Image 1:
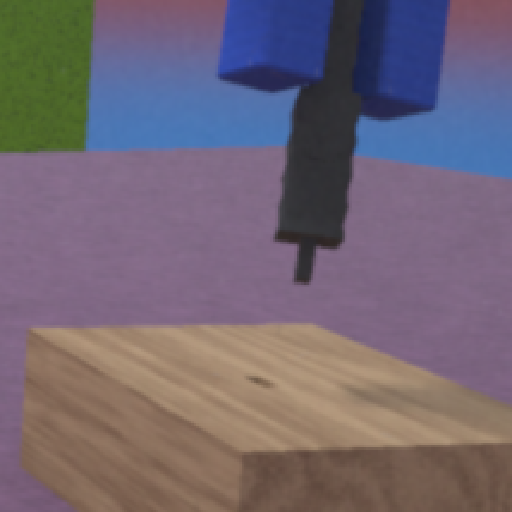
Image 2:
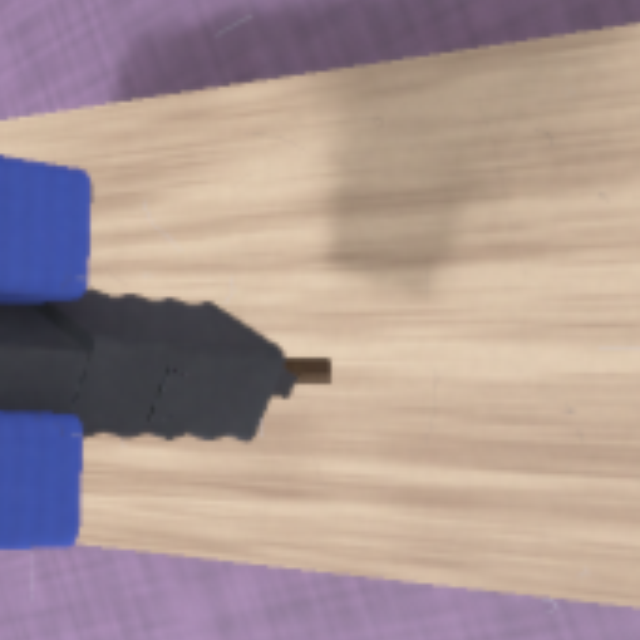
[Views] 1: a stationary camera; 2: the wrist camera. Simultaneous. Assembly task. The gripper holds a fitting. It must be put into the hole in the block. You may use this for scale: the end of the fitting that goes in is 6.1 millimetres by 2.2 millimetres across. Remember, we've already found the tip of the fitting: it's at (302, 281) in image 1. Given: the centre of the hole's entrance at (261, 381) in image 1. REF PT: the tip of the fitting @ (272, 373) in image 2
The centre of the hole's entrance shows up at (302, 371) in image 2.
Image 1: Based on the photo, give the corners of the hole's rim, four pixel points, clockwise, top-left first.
(242, 376), (258, 376), (280, 386), (263, 387)

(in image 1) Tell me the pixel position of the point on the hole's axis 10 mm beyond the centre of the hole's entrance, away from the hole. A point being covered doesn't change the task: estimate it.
(266, 314)

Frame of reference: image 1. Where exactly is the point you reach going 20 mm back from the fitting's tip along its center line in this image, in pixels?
(320, 145)

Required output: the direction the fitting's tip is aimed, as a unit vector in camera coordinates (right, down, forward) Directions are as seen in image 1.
[-0.16, 0.97, -0.15]

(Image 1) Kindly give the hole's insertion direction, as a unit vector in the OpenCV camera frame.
[-0.05, 0.99, 0.12]

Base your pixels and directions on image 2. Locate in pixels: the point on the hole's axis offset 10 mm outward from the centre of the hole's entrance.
(253, 386)

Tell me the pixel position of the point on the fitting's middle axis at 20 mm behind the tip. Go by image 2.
(109, 362)

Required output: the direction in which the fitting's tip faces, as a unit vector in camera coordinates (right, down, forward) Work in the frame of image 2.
[0.81, 0.06, 0.59]

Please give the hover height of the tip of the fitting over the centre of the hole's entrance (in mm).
15.9

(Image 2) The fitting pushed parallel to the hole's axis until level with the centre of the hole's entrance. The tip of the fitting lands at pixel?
(351, 349)

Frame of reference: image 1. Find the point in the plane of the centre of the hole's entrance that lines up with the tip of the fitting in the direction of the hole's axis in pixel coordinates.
(294, 390)

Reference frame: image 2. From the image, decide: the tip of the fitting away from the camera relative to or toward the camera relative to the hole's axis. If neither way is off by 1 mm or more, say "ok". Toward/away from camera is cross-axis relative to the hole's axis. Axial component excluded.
toward

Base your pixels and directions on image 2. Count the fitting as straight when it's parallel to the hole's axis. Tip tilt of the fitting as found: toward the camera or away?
As found, the tip is tilted 10° toward the camera.

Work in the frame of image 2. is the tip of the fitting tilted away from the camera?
no

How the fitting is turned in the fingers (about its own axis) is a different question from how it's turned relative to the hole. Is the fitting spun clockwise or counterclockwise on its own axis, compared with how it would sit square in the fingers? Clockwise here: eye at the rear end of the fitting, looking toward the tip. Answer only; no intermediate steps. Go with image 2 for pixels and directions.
clockwise

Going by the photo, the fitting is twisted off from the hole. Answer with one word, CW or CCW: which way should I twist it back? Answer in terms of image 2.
CCW

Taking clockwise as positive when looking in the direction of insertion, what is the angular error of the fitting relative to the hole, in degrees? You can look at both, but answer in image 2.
25°
